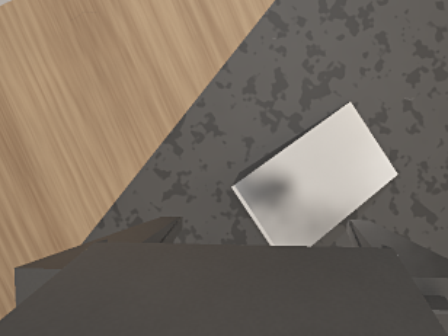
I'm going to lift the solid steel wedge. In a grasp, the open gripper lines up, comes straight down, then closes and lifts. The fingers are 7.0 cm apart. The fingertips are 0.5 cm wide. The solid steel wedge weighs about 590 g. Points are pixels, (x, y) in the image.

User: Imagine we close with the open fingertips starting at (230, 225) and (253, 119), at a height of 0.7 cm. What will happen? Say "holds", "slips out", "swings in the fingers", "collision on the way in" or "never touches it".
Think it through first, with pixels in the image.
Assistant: Way in: clear.
The fingers overlap it by 2.1 cm from their tips.
They meet a corner or a slope.
That's too steep for friction to hold.
Answer: slips out
